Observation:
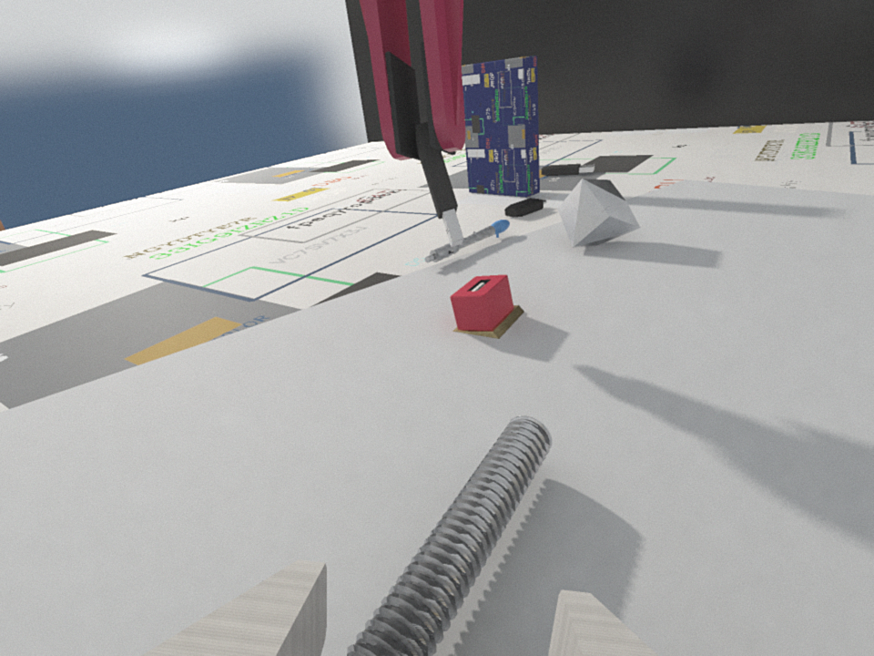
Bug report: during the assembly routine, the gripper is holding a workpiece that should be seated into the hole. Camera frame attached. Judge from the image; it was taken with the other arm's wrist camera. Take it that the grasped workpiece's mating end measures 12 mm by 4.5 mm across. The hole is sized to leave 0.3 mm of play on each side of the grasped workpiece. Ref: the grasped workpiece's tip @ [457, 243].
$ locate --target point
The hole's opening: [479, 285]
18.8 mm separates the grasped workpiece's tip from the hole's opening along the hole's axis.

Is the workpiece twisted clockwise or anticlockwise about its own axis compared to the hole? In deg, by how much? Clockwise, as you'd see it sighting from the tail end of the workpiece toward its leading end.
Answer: 38° anticlockwise
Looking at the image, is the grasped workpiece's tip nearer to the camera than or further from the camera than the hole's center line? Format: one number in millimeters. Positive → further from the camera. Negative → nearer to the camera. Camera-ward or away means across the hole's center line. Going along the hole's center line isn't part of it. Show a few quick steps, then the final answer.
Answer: Leading end at [457, 243], hole at [479, 285]
Gap along the axis ≈ 18.8 mm
Pushed straight in, it lands at [467, 288]
Its miss has a component of 1.0 px nearer to the camera
Scale that way ≈ 0.77 px/mm
Offset = 1.0 / 0.77 = 1.3 mm
So: -1.3
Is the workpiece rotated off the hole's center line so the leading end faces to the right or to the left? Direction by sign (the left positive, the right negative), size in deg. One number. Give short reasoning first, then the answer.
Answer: Leading end at [457, 243]
30 mm back along its center line: [434, 168]
If it were straight, that would be at [439, 163]
The difference has a component of 6.4 px to the left
At about 2.7 px/mm, that's 6.4 / 2.7 = 2.4 mm
Its tail end leans asin(2.4 / 30) = 5° that way, so its leading end points to the right
So: -5
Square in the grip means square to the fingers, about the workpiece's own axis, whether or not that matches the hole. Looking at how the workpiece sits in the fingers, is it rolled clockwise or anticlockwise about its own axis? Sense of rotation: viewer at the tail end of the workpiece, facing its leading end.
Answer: Anticlockwise
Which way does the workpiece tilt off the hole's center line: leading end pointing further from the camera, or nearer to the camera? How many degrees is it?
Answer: 20° nearer
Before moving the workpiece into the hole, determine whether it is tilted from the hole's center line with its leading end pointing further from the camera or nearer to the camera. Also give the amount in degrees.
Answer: 20° nearer
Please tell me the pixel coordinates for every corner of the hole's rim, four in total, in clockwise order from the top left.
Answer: [466, 291], [480, 279], [491, 279], [477, 290]
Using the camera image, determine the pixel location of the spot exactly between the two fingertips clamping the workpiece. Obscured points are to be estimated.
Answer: [427, 154]
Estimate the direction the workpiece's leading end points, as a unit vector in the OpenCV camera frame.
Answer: [0.30, 0.96, 0.01]
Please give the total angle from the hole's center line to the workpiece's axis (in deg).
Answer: 20
